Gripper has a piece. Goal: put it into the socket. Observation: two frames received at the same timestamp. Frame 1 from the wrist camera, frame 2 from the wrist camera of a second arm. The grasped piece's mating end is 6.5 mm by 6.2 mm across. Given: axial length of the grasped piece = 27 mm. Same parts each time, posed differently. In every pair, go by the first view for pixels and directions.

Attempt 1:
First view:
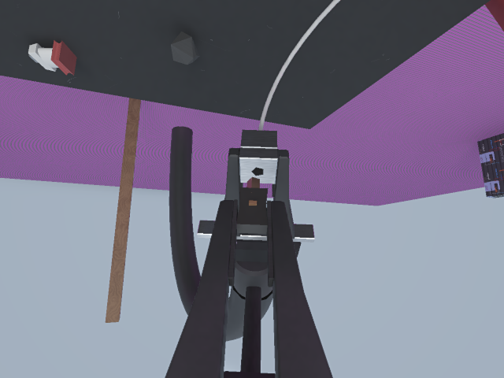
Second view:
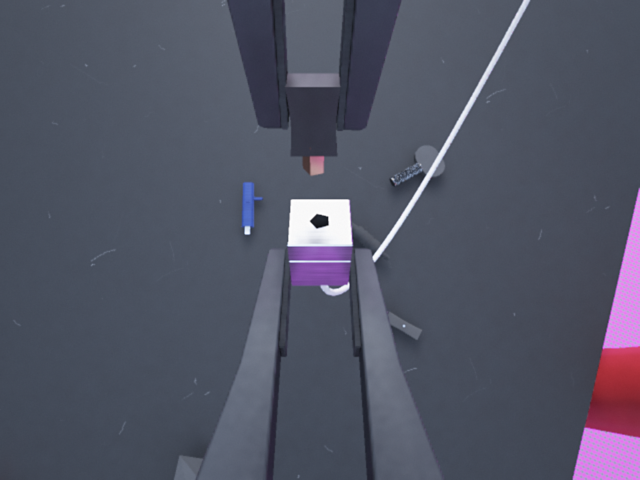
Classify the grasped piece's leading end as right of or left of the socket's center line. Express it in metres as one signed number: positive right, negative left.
-0.0018

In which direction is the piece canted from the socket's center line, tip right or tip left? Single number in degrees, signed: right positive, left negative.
0
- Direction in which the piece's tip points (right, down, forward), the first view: [0.04, -0.76, 0.65]

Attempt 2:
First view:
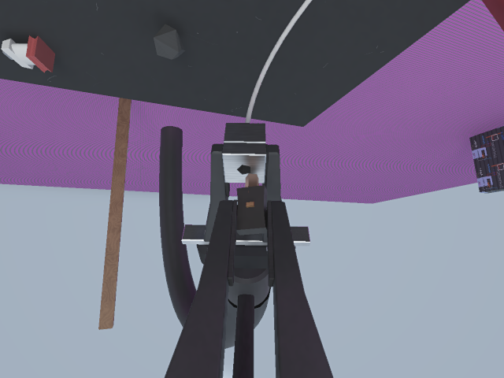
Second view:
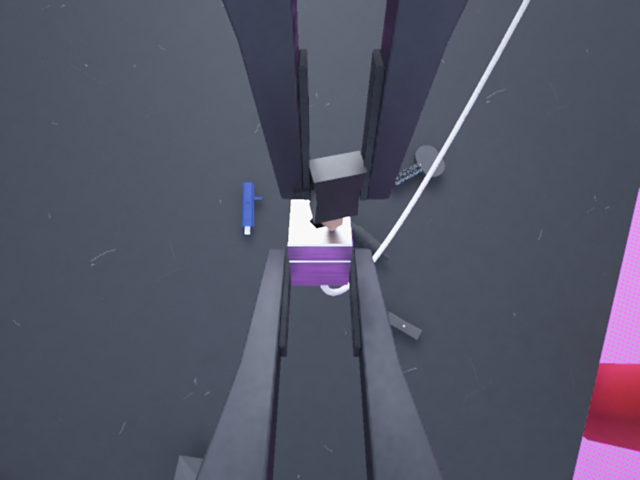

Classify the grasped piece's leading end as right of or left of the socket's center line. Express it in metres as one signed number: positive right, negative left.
0.0038

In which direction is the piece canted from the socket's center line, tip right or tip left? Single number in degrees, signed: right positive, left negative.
-1
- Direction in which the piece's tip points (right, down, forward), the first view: [0.00, -0.88, 0.47]
